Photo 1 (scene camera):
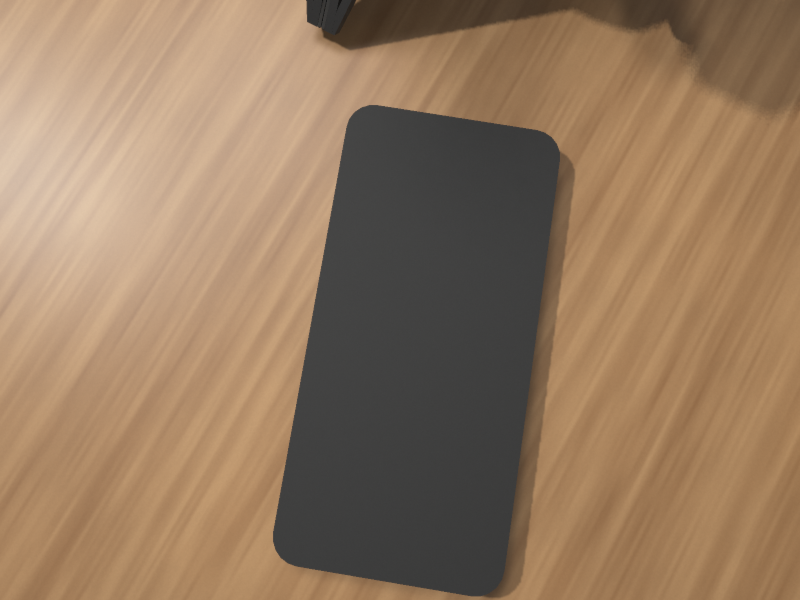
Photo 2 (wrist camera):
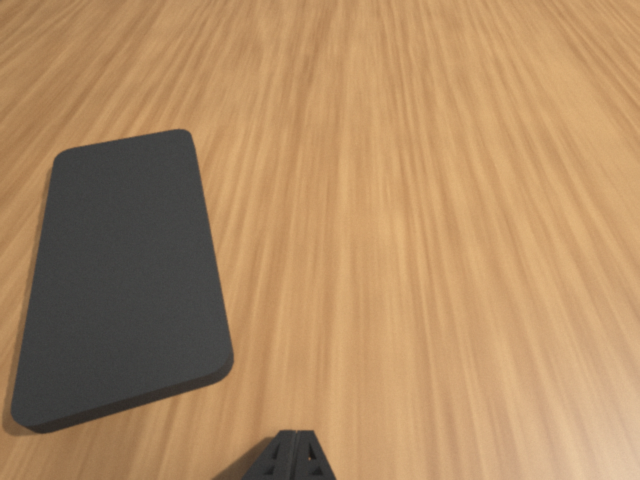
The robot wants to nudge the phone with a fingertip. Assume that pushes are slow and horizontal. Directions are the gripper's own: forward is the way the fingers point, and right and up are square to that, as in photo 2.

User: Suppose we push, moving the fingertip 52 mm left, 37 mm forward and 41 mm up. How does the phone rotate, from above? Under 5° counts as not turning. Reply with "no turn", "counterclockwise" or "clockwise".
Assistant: no turn

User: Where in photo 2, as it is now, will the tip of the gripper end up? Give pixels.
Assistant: (180, 295)
